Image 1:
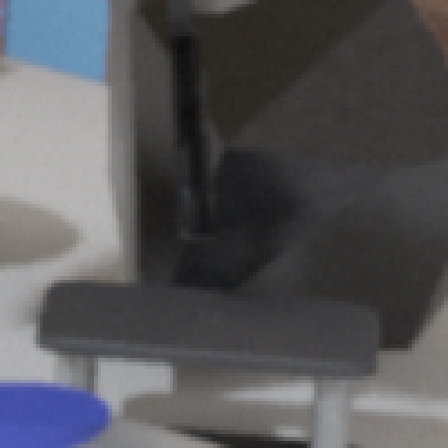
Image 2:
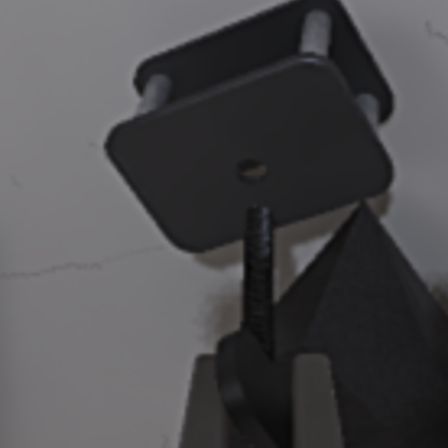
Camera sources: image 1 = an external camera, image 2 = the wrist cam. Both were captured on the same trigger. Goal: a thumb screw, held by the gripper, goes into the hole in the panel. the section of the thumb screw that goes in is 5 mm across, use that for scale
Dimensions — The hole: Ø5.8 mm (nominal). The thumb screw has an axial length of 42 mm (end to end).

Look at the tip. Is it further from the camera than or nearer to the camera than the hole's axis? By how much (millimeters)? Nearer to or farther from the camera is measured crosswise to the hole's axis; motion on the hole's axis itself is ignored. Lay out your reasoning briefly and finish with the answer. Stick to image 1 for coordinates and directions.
Image 1: tip at [198, 236], hole at [212, 316]
Image 2: tip at [259, 216], hole at [251, 172]
Let g be the gap along the axis, d the offset away from image 1's camera, and s the offset to the right in image 1
s ≈ -2.8 mm
In image 1 it looks 11.0 mm out along the axis: 0.96 g + 0.28 d = 11.0
In image 2 it looks 2.9 mm across the axis (right is positive): 0.63 d - 0.78 s = 2.9
Solving: g = 11.1 mm, d = 1.1 mm
Answer: Further, 1.1 mm
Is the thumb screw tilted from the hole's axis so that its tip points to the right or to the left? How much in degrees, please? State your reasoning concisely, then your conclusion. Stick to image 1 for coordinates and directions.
Tip at [198, 236]
30 mm back along its center line: [183, 26]
If it were straight, that would be at [215, 26]
The difference has a component of 32.1 px to the left
At about 7.33 px/mm, that's 32.1 / 7.33 = 4.4 mm
Its back end leans asin(4.4 / 30) = 8° that way, so its tip points to the right
Answer: Right, 8 degrees
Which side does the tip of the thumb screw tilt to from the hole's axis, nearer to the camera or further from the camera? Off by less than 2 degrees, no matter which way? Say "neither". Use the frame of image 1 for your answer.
neither
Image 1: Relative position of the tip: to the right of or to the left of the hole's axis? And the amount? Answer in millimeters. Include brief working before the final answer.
Tip at [198, 236], hole at [212, 316]
Gap along the axis ≈ 11.2 mm
Pushed straight in, it lands at [191, 313]
Its miss has a component of 20.4 px to the left
Scale that way ≈ 7.22 px/mm
Offset = 20.4 / 7.22 = 2.8 mm
Answer: Left, 2.8 mm
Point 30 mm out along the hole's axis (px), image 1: [229, 108]
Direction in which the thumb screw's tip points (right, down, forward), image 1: [0.06, 0.96, 0.27]
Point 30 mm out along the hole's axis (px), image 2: [222, 306]
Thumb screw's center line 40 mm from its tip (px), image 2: [256, 423]
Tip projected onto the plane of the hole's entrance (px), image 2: [267, 171]
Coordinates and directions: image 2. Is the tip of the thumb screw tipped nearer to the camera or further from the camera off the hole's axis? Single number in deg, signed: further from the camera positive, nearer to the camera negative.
5
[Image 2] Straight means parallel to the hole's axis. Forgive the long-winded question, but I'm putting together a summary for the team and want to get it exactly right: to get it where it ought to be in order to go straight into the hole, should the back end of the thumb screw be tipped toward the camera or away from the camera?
Away
